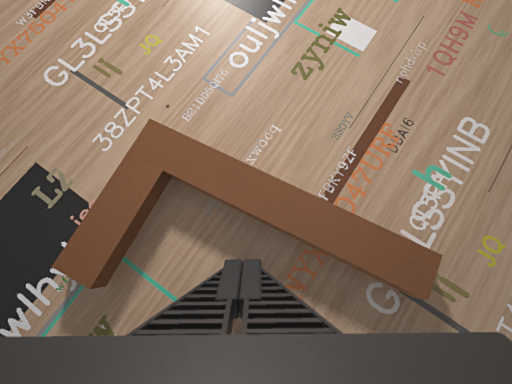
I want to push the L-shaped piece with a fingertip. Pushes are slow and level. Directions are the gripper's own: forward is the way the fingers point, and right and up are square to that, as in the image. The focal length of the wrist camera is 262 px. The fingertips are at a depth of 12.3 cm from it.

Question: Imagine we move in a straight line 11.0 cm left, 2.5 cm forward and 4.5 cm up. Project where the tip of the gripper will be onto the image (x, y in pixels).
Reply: [34, 168]

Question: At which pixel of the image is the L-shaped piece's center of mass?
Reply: [229, 207]

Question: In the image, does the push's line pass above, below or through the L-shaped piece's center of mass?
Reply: Below it

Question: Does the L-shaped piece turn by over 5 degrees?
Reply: Yes.
